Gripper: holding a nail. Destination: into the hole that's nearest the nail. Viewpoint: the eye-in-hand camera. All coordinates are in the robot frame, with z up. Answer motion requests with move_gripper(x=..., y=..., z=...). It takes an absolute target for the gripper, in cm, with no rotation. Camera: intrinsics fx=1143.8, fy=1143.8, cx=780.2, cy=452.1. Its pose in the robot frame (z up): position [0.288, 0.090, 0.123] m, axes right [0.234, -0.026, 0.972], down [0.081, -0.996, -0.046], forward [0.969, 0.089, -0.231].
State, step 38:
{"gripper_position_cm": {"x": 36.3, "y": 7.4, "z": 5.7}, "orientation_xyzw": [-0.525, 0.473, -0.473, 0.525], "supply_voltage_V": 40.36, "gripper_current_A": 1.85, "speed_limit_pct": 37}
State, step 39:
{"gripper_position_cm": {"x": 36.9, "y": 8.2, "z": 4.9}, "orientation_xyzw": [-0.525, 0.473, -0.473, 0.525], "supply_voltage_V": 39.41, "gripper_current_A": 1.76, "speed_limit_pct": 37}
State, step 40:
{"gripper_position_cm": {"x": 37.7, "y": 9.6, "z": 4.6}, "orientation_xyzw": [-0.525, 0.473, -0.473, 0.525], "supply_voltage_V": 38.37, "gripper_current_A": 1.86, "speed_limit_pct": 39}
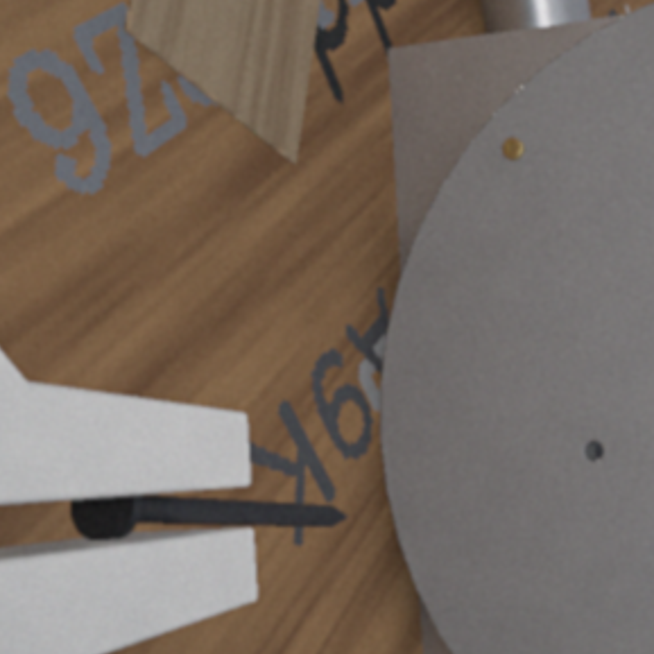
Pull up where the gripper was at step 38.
{"x": 36.3, "y": 7.4, "z": 5.7}
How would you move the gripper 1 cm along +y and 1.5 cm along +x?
move_gripper(x=39.2, y=10.6, z=4.6)
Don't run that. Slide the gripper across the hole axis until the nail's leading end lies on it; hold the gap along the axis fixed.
move_gripper(x=37.6, y=10.2, z=4.8)
